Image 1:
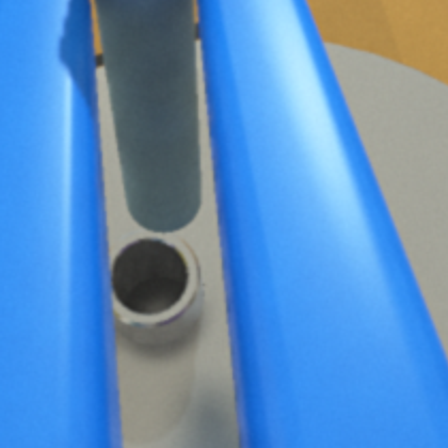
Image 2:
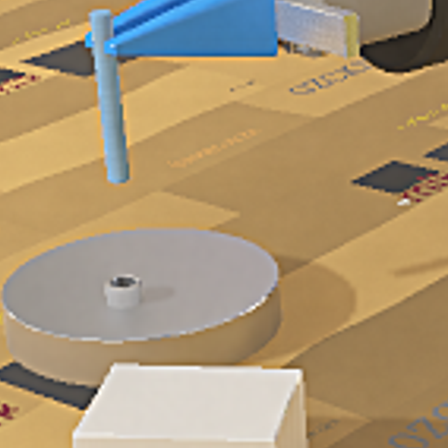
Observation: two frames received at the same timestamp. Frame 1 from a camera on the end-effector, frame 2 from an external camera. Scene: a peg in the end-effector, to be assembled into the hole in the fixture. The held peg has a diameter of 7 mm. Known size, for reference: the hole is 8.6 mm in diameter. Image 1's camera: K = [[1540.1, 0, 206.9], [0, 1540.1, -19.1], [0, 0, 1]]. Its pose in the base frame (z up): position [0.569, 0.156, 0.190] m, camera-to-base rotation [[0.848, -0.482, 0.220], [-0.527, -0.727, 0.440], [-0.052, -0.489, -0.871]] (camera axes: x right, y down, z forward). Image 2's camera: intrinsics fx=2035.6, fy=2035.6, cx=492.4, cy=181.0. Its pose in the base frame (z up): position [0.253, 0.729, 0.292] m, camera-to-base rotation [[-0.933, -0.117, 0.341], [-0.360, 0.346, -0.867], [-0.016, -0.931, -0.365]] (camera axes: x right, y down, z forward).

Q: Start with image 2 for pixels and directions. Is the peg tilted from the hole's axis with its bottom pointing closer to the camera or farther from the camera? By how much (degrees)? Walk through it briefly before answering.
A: If it were straight, the peg would be seen about 69° from end-on
It's seen about 71° from end-on
Its tail end leans 71 - 69 = 2° farther from the camera, so its bottom points closer to the camera
Answer: 2° closer

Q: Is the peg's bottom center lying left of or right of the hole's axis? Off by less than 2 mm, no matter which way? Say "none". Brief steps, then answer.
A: Bottom at (119, 181), hole at (123, 281)
Gap along the axis ≈ 32.8 mm
Pushed straight in, it lands at (127, 274)
Its miss has a component of 4.8 px right
Scale that way ≈ 3.13 px/mm
Offset = 4.8 / 3.13 = 1.5 mm
Answer: none

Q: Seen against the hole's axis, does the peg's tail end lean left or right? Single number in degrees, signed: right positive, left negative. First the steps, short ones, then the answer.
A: Bottom at (119, 181)
50 mm back along its center line: (102, 30)
If it were straight, that would be at (106, 31)
The difference has a component of 3.3 px left
At about 3.26 px/mm, that's 3.3 / 3.26 = 1.0 mm
Its tail end leans asin(1.0 / 50) = 1° that way, so its bottom points right
Answer: -1

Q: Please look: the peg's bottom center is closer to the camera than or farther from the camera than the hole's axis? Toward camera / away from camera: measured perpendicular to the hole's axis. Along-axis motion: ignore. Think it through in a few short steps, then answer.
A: Image 2: bottom at (119, 181), hole at (123, 281)
Image 1: bottom at (164, 200), hole at (149, 276)
Let g be the gap along the axis, d the offset away from image 2's camera, and s the offset to the right in image 2
s ≈ 1.5 mm
In image 2 it looks 32.2 mm out along the axis: 0.92 g + 0.4 d = 32.2
In image 1 it looks 6.3 mm out along the axis: 0.33 g - 0.62 d - 0.72 s = 6.3
Solving: g = 32.6 mm, d = 5.5 mm
Answer: farther

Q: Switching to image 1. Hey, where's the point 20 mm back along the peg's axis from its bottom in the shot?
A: (155, 109)

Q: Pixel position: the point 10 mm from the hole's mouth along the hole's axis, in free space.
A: (141, 246)

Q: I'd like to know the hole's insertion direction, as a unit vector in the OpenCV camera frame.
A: [0.05, 0.49, 0.87]

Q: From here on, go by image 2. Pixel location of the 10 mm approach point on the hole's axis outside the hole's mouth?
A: (120, 253)

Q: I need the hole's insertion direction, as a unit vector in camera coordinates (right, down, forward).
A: [0.02, 0.93, 0.36]

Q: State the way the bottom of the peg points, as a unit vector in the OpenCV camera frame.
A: [0.04, 0.94, 0.34]

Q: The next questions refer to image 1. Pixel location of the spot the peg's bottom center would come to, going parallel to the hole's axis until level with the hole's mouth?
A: (186, 307)

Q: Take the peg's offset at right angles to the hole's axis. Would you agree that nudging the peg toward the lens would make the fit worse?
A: Yes

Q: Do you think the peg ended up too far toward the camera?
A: Yes
